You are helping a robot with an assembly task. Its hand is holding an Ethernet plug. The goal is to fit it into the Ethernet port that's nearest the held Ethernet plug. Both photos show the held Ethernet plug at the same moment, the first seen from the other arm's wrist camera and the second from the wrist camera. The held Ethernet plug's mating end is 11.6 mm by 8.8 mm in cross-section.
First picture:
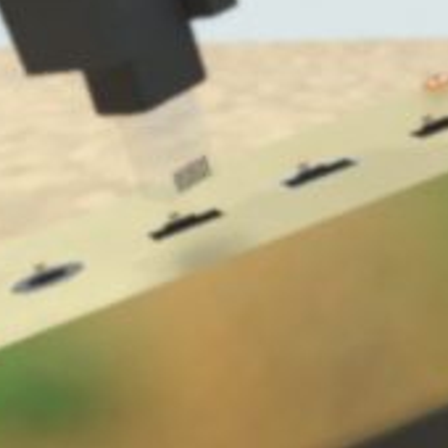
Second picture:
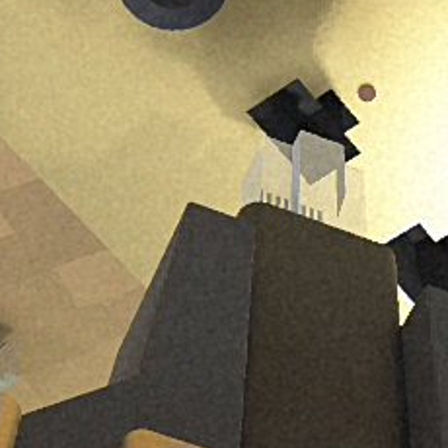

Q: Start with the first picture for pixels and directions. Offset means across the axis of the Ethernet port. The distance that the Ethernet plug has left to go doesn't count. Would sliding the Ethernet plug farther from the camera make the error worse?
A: No
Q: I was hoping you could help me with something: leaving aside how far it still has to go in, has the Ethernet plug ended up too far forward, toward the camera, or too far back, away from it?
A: forward
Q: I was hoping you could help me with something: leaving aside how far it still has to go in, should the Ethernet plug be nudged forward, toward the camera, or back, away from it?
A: back
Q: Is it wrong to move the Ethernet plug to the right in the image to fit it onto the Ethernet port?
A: Yes
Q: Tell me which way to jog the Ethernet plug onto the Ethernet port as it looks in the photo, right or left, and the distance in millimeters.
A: Left, 1.3 millimeters
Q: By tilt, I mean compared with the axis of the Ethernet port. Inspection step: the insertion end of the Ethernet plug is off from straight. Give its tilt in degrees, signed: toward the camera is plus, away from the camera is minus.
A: -3°
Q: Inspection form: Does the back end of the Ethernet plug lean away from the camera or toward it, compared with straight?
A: The back end leans 3° toward the camera.
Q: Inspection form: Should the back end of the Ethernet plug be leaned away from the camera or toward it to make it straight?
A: The back end should be leaned 3° away from the camera.
